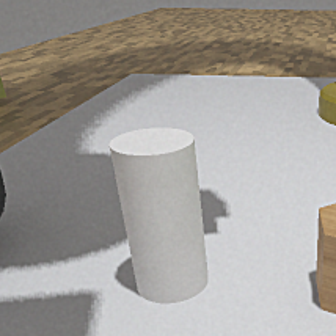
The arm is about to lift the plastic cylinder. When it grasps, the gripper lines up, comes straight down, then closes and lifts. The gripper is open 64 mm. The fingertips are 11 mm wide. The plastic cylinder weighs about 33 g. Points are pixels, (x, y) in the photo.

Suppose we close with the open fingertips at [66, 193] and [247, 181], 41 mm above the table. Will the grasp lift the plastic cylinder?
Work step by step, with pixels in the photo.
Way in: clear.
The fingers overlap it by 18 mm from their tips.
Width at the pads: 27 mm
Once gripped, the pads press on it head-on.
Weight: about 33 g
Center of mass: [163, 217], 2 mm horizontally from the middle of where it's gripped
The pads can hold that.
Answer: Yes.
